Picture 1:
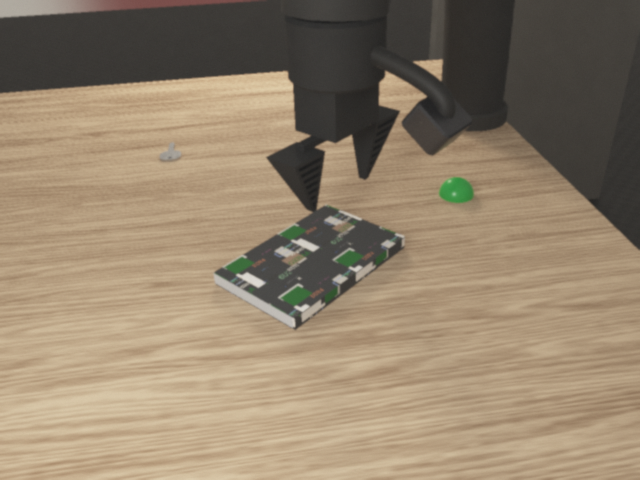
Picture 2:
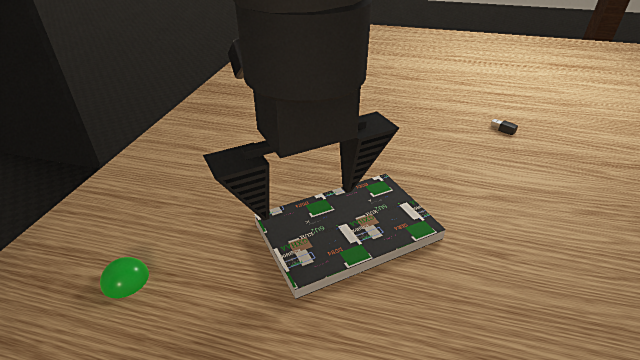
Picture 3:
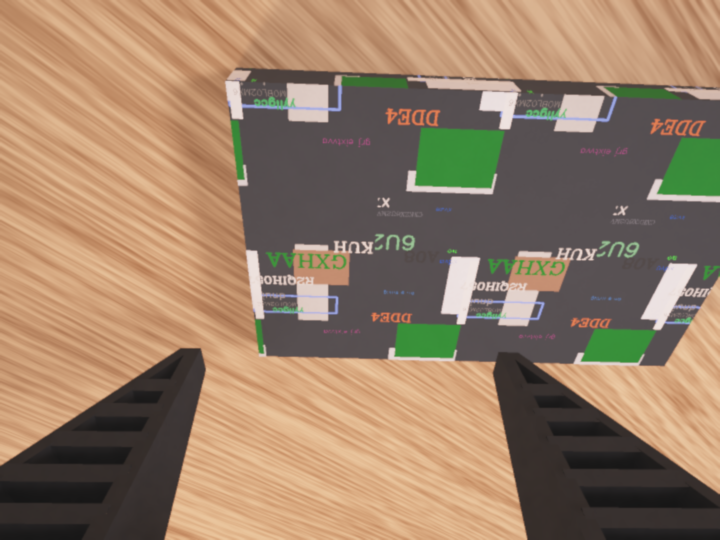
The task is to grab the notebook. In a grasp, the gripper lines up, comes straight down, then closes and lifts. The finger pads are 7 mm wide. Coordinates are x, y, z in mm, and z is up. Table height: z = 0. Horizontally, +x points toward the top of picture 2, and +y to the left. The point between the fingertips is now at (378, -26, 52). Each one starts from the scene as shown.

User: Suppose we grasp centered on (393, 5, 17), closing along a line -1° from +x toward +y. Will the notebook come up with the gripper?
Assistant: No.

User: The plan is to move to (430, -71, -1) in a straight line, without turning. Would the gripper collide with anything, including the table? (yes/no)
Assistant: yes

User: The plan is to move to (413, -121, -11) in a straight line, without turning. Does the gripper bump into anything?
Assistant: Yes
